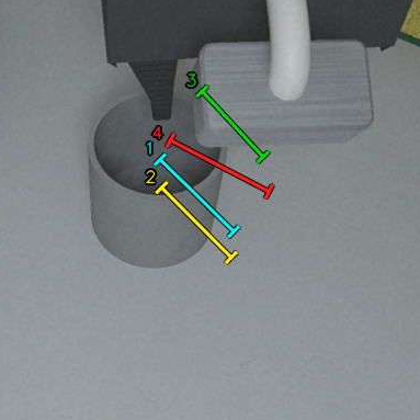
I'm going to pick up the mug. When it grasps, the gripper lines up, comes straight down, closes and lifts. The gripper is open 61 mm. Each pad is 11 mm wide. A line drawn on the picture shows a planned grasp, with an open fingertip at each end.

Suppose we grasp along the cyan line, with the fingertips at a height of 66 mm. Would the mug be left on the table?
No
